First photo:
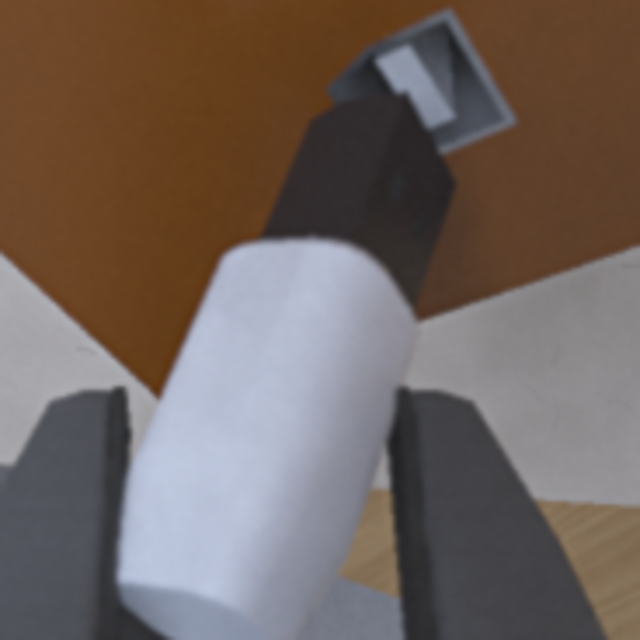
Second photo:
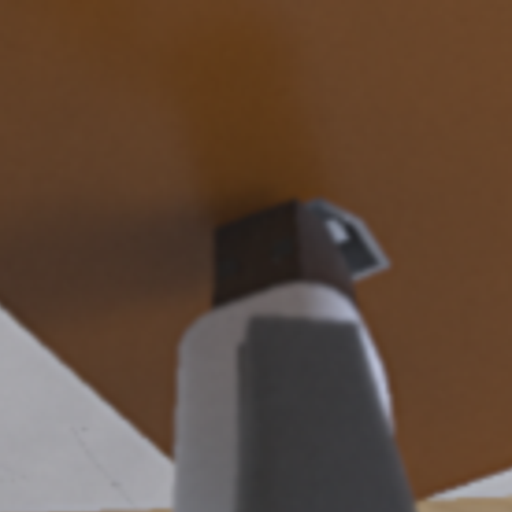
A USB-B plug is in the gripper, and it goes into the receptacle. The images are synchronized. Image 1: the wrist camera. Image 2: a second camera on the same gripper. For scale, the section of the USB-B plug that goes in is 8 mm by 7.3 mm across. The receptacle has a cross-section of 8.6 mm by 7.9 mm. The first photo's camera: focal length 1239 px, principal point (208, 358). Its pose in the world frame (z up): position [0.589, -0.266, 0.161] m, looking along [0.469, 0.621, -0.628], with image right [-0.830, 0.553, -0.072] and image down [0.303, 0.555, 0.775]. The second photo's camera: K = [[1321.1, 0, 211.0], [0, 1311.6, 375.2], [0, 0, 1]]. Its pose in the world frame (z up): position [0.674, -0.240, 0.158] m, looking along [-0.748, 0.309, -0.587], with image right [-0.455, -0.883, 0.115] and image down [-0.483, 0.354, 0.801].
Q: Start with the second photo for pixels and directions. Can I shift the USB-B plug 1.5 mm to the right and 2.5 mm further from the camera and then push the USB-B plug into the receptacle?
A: Not yet. Tilt the USB-B plug's back end 4° to the right and 18° further from the camera, pivoting on its tip. Twist it 4° anticlockwise, as seen from its back end. Then make that move, and slide it straight in.
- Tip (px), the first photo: (380, 142)
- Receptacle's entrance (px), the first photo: (416, 97)
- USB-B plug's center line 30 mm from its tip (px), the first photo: (214, 576)
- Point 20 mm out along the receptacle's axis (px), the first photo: (429, 348)
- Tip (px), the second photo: (275, 255)
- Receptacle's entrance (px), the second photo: (299, 255)
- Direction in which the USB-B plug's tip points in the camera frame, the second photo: [0.01, -0.60, 0.80]
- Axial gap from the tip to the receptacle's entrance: 1.7 mm
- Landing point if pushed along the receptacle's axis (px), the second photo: (272, 236)
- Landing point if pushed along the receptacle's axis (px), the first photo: (380, 123)

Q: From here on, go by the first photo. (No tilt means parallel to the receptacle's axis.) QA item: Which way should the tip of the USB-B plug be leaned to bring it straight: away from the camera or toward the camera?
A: The tip should be leaned 7° away from the camera.
